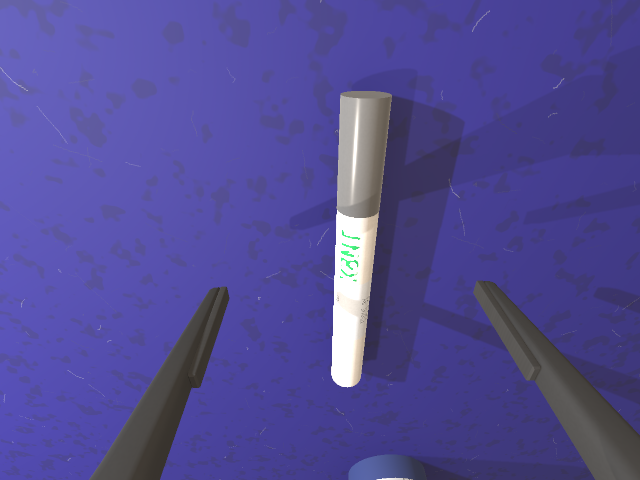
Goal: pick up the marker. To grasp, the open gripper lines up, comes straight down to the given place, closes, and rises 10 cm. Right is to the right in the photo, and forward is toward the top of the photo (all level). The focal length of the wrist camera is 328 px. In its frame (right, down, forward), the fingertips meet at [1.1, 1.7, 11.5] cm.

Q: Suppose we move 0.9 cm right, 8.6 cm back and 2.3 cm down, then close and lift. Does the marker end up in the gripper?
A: No

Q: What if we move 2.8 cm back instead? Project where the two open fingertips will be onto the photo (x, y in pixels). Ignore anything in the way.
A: [239, 346] and [456, 341]

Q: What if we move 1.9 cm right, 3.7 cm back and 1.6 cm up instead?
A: [284, 396] and [516, 391]

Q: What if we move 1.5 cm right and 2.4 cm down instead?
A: [277, 253] and [486, 248]

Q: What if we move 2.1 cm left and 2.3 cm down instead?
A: [190, 255] and [400, 250]

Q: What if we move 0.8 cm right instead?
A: [250, 291] and [496, 286]

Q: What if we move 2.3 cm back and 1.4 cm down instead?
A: [244, 312] and [447, 307]

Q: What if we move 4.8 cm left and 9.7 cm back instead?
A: [161, 438] and [331, 435]
